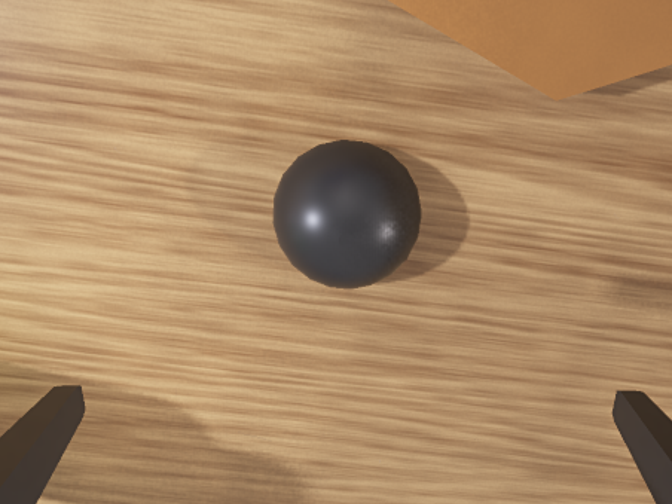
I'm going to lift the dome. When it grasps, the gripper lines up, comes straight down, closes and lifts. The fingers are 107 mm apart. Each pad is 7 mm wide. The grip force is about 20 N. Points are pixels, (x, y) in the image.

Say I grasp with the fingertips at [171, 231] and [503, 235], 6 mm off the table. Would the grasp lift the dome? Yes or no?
Yes
